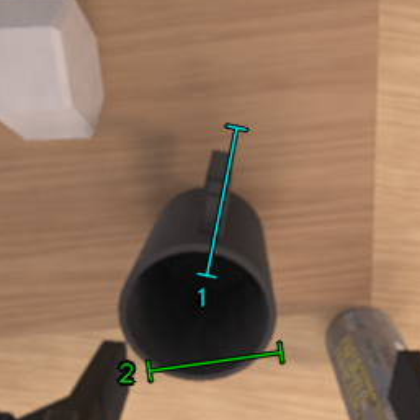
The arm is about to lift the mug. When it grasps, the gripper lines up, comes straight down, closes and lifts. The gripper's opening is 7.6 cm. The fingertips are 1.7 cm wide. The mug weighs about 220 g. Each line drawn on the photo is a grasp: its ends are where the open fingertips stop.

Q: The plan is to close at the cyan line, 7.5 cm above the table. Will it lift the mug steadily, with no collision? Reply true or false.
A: true
